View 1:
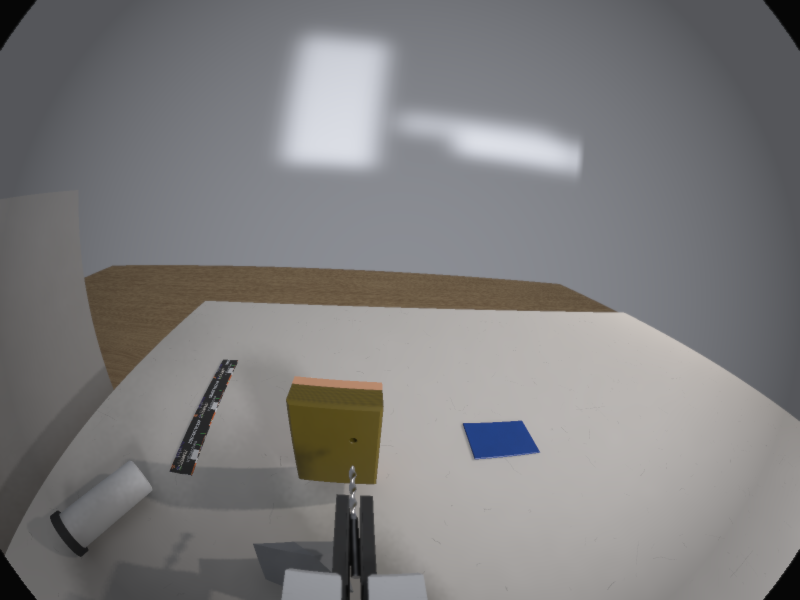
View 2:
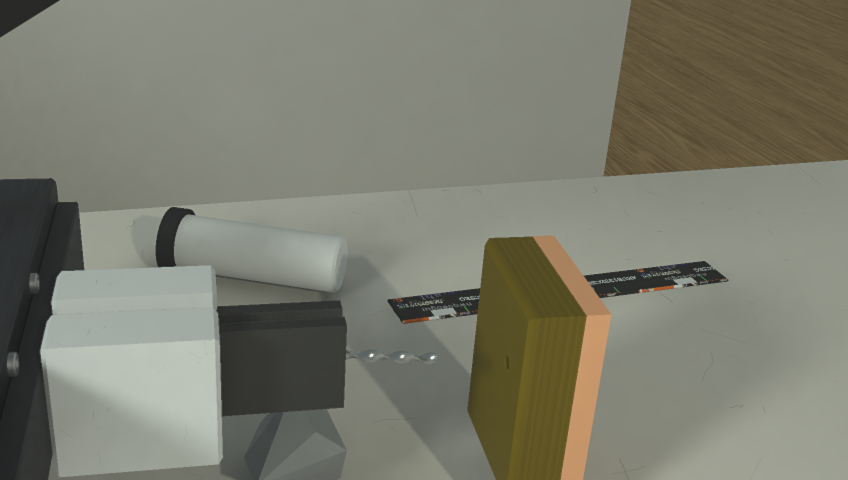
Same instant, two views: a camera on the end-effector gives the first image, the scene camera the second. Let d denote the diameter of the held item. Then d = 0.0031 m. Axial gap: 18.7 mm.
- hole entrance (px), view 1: (353, 440)
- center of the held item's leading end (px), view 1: (352, 468)
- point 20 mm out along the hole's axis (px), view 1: (351, 474)
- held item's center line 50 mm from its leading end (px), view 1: (356, 577)
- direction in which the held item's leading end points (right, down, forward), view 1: [-0.14, -0.19, 0.97]
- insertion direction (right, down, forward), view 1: [-0.09, -0.32, 0.94]
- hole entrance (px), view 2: (506, 362)
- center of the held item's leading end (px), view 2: (435, 358)
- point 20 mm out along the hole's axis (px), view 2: (429, 367)
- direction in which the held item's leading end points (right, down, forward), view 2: [0.95, 0.08, 0.30]
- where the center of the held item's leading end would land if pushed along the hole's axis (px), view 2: (508, 354)
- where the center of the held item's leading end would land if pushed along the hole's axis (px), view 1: (353, 436)
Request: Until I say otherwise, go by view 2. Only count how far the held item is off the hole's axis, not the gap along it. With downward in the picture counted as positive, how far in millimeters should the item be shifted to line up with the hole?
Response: +2 mm
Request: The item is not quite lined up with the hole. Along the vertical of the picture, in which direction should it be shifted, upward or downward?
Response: Downward
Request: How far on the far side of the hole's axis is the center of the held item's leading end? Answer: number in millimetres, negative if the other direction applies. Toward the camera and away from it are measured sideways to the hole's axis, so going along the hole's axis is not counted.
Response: -2
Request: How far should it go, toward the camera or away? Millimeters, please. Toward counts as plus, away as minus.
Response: -2 mm
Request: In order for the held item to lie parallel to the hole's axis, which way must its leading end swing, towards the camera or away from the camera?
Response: towards
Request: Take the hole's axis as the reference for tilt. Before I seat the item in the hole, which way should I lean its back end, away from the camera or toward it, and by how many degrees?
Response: Away from the camera, by 6 degrees.
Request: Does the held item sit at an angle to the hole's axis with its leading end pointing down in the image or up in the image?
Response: down
